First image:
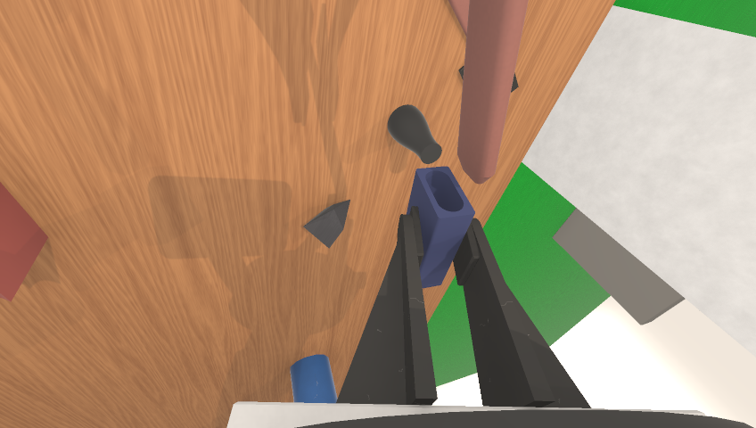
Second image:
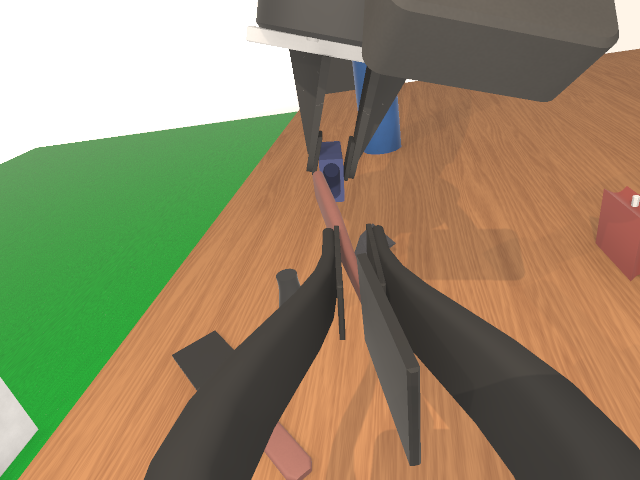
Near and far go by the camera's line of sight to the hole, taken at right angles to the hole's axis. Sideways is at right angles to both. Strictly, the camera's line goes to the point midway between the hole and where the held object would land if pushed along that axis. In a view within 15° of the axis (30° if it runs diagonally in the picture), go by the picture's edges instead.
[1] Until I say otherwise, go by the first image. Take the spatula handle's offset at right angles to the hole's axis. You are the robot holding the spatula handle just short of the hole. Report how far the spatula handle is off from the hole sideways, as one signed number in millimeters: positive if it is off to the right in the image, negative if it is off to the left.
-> +6 mm

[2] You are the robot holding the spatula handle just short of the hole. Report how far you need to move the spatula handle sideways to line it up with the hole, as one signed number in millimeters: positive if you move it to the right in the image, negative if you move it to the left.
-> -6 mm

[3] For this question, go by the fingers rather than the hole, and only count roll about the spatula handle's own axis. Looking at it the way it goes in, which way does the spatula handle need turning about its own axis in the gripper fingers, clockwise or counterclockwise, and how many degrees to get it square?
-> 4° clockwise

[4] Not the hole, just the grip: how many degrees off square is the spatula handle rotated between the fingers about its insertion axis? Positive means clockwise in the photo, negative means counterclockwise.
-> -4°

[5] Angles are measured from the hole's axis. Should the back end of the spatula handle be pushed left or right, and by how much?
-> Right, 12°

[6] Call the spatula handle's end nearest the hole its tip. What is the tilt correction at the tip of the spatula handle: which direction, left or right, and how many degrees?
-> Left, 12°

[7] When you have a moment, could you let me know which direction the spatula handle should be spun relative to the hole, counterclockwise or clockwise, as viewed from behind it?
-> Clockwise

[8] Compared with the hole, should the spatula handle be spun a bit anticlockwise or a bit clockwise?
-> clockwise
